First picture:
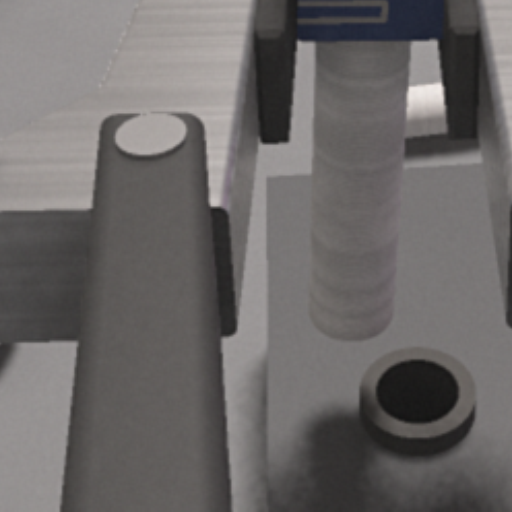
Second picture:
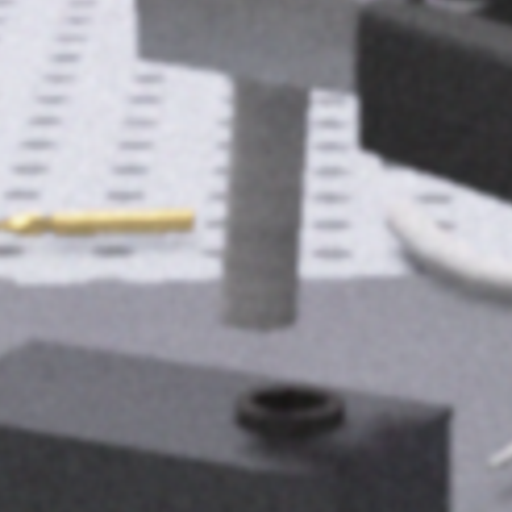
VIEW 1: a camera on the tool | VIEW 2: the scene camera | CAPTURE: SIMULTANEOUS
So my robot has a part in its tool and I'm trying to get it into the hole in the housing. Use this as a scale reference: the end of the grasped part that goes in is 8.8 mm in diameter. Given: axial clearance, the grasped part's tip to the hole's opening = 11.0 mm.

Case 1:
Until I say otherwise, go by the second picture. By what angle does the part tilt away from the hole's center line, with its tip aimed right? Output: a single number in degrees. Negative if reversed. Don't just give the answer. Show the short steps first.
Tip at (256, 322)
20 mm back along its center line: (268, 145)
If it were straight, that would be at (257, 146)
The difference has a component of 11.4 px right
At about 9.2 px/mm, that's 11.4 / 9.2 = 1.2 mm
Its tail end leans asin(1.2 / 20) = 3° that way, so its tip points left
Final answer: -3
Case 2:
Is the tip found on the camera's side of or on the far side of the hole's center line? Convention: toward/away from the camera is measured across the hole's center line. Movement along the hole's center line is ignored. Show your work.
The second picture: tip at (256, 322), hole at (289, 400)
The first picture: tip at (350, 312), hole at (417, 390)
Let g be the gap along the axis, d the offset away from the second picture's camera, and s the offset to the right in the second picture
s ≈ -3.7 mm
In the second picture it looks 8.6 mm out along the axis: 0.95 g + 0.31 d = 8.6
In the first picture it looks -6.9 mm across the axis (right is positive): 0.83 d + 0.55 s = -6.9
Solving: g = 11.0 mm, d = -5.9 mm
Final answer: camera's side
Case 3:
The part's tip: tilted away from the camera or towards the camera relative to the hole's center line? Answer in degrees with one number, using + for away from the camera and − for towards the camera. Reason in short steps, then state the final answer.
If it were straight, the part would be seen about 73° from end-on
It's seen about 75° from end-on
Its tail end leans 75 - 73 = 2° away from the camera, so its tip points towards the camera
Final answer: -2
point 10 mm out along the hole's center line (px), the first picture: (417, 318)
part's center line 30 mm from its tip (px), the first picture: (361, 71)
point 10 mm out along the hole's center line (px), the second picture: (289, 315)
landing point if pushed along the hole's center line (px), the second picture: (256, 416)
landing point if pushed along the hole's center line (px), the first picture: (352, 391)
